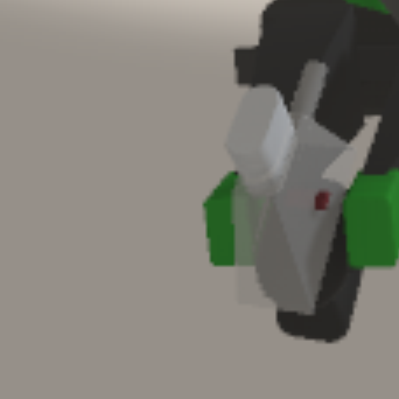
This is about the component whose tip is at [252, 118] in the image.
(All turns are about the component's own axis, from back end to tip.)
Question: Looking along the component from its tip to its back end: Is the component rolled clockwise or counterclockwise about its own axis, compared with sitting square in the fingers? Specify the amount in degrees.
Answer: 7 deg clockwise

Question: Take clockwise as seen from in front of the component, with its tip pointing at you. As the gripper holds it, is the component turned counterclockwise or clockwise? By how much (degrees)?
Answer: 7 deg clockwise

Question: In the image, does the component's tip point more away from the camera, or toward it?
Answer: toward

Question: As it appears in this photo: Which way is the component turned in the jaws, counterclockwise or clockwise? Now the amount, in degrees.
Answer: 7 deg clockwise

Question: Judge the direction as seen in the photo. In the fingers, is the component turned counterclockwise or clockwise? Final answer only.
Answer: clockwise
